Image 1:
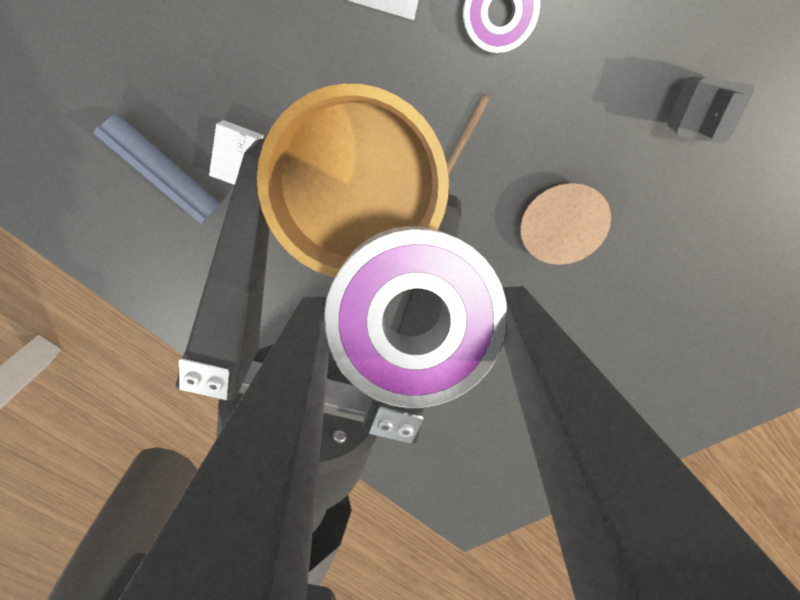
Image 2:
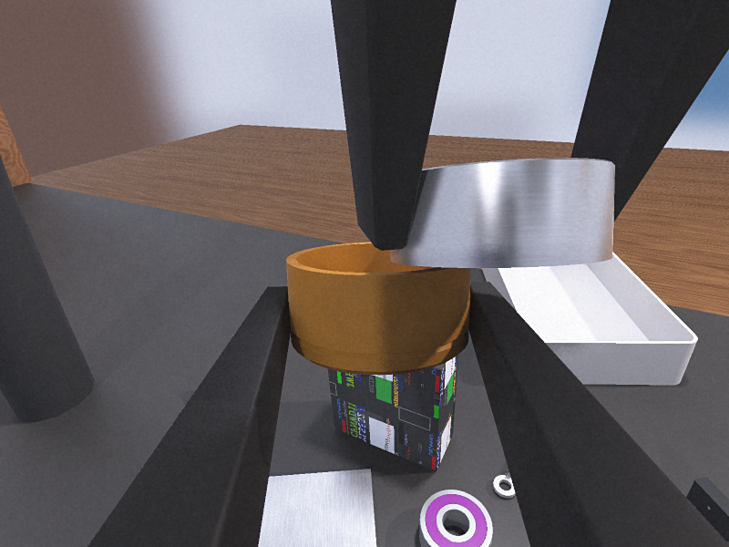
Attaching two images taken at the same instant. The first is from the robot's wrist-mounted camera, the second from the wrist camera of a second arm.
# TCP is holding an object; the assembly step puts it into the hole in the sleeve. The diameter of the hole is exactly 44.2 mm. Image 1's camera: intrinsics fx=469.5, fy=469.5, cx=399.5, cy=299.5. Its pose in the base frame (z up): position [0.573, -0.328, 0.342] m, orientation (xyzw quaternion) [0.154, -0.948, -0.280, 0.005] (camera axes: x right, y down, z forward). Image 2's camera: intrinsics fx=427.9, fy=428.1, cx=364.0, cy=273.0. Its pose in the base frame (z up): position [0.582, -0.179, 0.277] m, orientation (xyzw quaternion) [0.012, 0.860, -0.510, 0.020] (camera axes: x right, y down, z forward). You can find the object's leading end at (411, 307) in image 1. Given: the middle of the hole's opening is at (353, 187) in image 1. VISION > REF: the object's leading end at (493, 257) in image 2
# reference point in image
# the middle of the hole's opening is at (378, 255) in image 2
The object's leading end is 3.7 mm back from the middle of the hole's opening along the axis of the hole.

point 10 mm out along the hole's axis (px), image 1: (350, 190)
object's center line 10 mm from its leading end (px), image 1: (414, 315)
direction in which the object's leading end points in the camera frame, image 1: [-0.04, -0.19, 0.98]
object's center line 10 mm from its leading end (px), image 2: (493, 209)
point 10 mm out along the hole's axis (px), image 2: (377, 218)
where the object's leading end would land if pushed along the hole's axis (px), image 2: (492, 273)
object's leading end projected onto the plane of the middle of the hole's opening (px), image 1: (411, 302)

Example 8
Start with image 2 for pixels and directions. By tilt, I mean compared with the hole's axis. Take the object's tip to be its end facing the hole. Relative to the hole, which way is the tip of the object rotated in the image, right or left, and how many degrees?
Right, 2 degrees

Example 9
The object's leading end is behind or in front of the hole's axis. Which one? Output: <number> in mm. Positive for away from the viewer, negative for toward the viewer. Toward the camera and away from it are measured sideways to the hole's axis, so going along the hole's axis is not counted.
-21.9

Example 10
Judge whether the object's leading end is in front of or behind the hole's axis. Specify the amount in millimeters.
in front, 21.9 mm

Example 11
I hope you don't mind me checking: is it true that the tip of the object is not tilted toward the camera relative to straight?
No

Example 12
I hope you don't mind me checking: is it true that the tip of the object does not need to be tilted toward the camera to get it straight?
Yes
